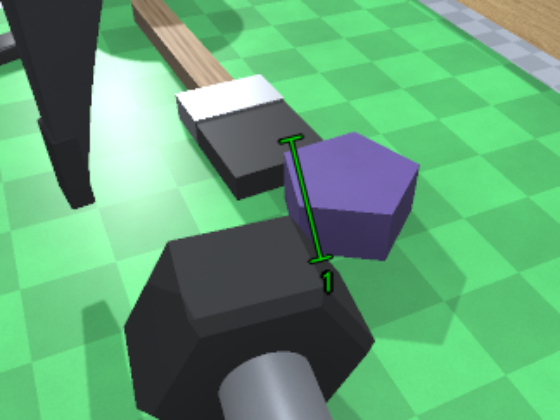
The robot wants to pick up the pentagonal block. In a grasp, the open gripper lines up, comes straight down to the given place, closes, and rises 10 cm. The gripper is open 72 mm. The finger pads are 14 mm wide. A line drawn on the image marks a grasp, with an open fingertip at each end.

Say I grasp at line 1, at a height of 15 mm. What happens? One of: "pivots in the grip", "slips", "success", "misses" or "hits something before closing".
success
